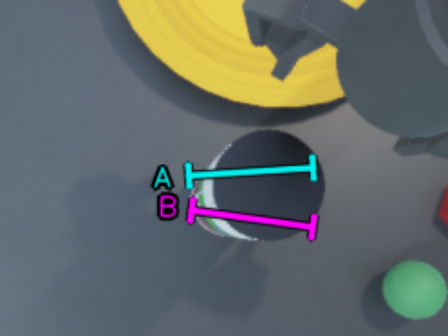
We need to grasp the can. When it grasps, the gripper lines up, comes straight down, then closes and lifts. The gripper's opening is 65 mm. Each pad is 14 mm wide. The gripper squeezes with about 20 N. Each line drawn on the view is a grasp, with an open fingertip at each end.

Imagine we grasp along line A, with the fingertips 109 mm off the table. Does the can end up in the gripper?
Yes
